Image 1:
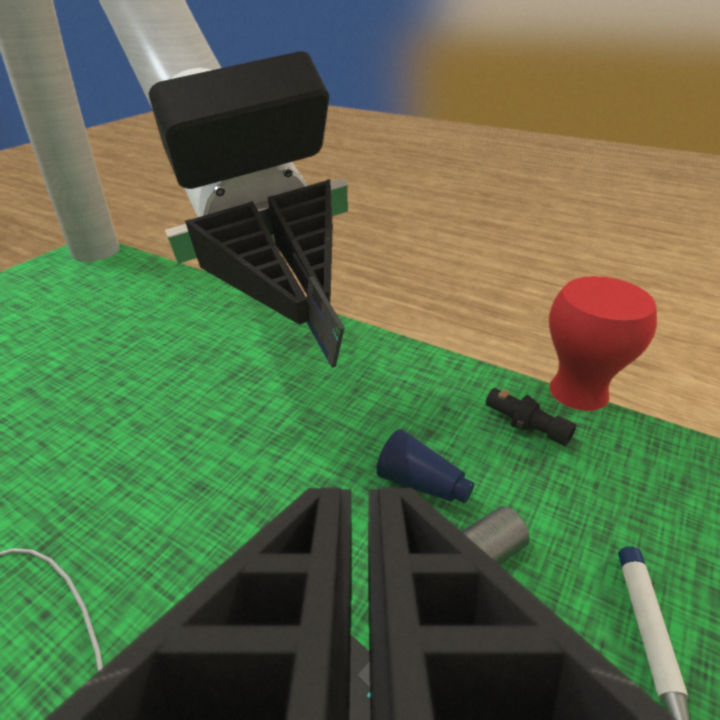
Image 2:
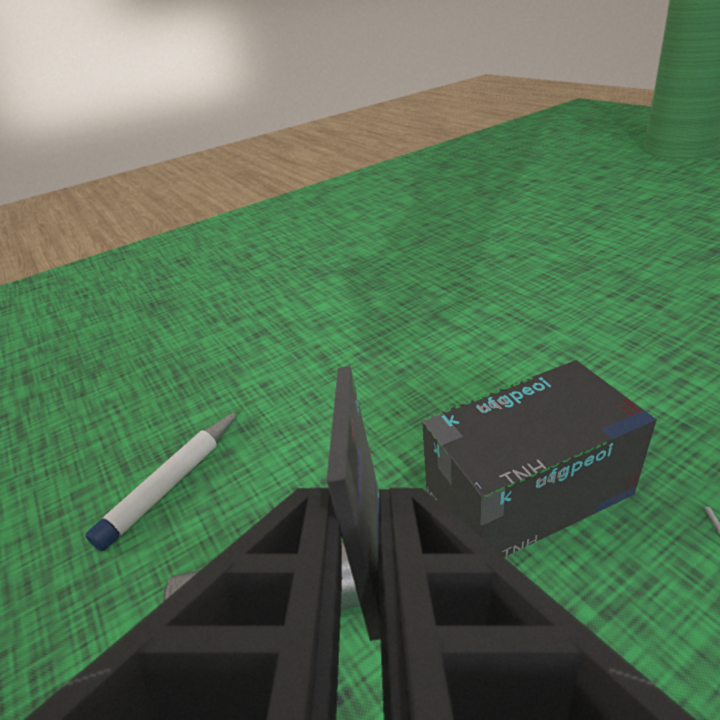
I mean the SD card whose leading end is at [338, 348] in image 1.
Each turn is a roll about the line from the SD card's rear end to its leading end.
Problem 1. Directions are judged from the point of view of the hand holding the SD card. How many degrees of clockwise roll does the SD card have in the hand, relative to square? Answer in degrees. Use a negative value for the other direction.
-12
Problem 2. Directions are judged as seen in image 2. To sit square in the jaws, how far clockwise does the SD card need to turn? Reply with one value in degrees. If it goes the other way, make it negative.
12
